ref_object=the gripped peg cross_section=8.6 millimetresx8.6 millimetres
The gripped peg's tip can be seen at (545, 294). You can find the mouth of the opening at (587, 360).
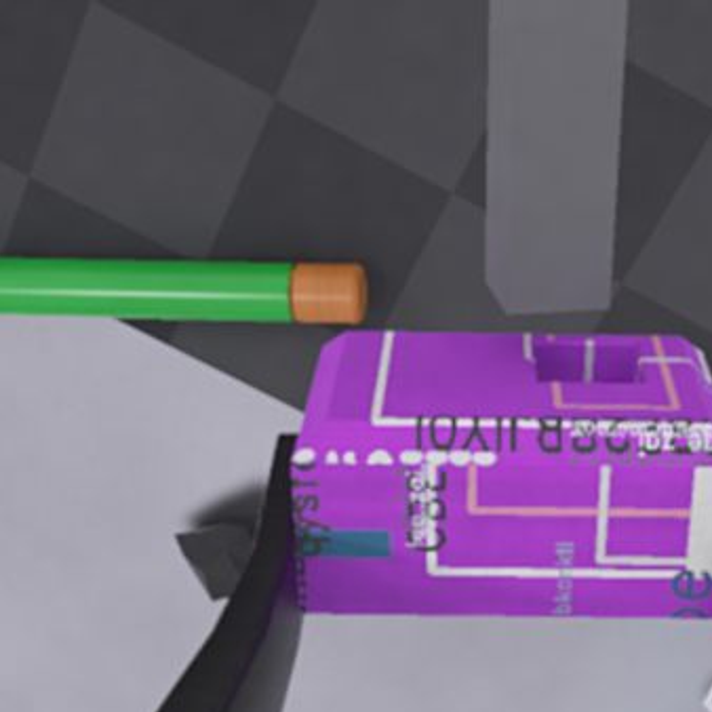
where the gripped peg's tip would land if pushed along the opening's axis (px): (543, 356)
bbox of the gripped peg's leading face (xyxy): [485, 275, 609, 314]

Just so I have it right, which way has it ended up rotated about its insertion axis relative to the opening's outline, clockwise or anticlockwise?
Anticlockwise
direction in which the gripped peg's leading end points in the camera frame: [-0.02, 0.88, 0.47]
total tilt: 0.0°
